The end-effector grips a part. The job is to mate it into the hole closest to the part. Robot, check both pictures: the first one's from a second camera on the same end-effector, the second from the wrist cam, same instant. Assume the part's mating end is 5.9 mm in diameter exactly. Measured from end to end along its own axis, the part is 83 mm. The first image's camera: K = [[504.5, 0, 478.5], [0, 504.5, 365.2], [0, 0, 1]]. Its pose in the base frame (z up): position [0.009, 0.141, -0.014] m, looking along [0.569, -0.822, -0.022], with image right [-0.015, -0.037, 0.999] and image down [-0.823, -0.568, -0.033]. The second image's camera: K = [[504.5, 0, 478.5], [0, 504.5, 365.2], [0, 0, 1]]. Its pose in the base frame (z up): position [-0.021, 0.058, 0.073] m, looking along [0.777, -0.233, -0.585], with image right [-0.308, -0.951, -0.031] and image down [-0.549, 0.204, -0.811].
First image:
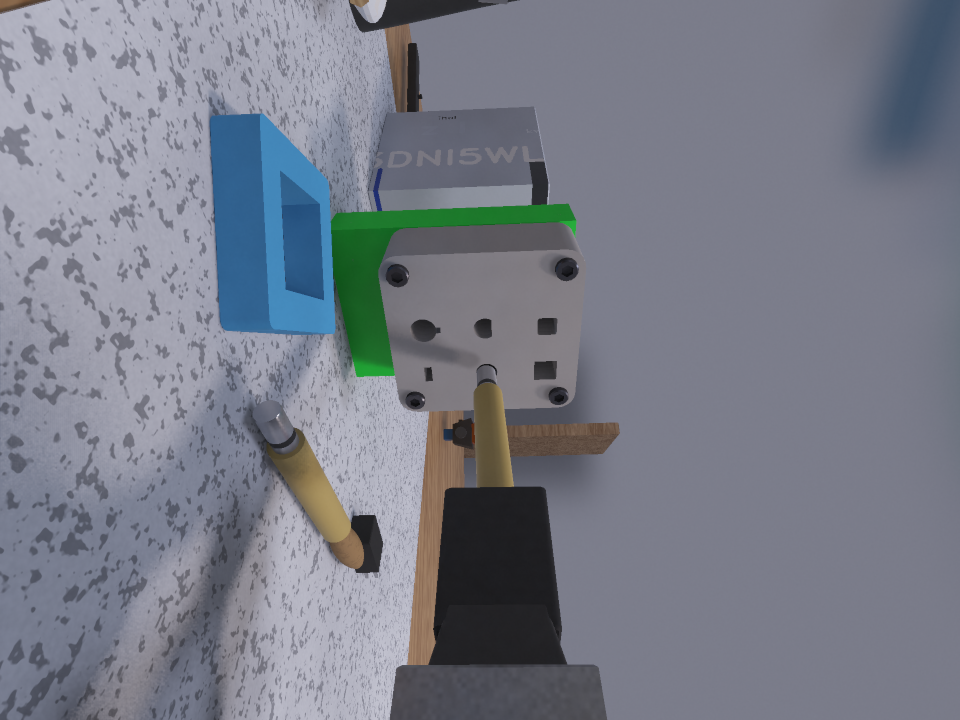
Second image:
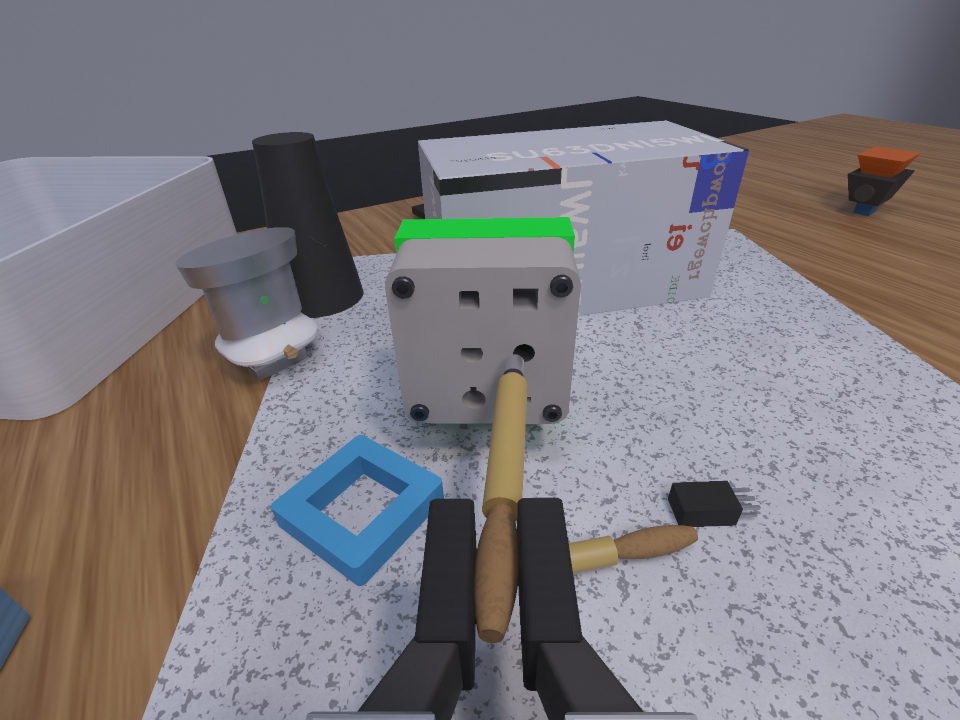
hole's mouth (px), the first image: (486, 372)
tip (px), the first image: (486, 373)
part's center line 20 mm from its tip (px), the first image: (489, 412)
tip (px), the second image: (514, 362)
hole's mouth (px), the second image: (524, 353)
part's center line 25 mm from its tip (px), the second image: (510, 414)
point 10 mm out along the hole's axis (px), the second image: (525, 372)
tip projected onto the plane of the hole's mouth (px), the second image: (514, 353)
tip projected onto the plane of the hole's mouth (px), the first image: (485, 364)
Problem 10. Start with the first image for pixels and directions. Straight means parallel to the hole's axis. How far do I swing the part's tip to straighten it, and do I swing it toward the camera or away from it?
4°, toward the camera
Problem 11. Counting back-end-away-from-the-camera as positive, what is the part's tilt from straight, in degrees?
-4 degrees
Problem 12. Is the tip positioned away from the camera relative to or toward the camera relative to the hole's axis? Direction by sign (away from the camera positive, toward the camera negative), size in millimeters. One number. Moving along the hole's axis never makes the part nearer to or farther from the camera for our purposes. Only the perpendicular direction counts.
-3
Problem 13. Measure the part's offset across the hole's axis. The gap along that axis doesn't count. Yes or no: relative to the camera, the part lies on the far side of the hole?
No
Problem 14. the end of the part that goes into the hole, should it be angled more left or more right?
right
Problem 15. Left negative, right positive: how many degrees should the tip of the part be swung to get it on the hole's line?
2°
